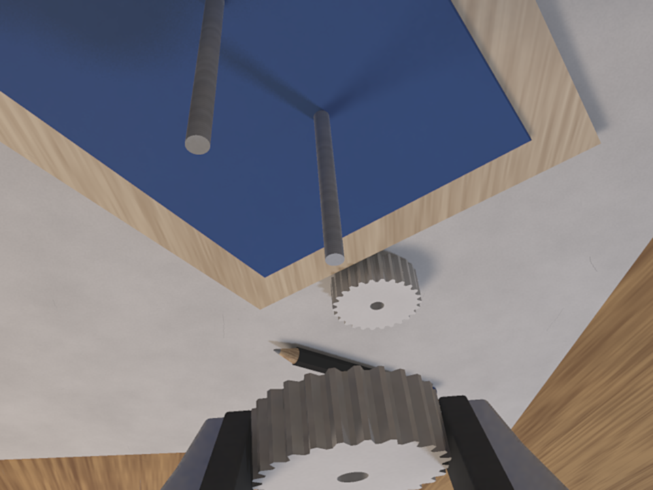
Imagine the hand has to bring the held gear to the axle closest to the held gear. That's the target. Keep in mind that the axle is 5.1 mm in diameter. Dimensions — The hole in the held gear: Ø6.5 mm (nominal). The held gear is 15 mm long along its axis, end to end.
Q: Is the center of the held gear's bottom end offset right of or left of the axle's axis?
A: left
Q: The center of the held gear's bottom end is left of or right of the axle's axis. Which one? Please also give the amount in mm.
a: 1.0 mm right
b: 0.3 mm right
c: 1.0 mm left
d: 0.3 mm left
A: c
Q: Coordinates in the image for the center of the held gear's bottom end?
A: (344, 409)
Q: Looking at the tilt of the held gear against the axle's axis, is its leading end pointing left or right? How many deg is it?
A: 2° left
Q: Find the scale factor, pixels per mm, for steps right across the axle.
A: 3.8
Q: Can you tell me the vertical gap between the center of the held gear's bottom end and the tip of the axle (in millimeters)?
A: 40.1
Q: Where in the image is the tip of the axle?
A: (334, 259)
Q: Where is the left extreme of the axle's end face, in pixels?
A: (325, 260)
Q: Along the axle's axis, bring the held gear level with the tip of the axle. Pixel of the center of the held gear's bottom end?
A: (331, 265)
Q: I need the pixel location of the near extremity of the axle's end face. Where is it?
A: (334, 253)
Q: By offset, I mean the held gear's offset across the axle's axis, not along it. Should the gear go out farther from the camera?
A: No
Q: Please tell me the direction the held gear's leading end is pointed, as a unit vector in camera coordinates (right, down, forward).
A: [-0.10, -0.78, 0.62]
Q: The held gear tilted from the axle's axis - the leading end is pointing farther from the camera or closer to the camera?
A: closer
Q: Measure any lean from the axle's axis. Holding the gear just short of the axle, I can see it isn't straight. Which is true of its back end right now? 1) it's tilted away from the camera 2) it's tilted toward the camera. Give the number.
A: 1
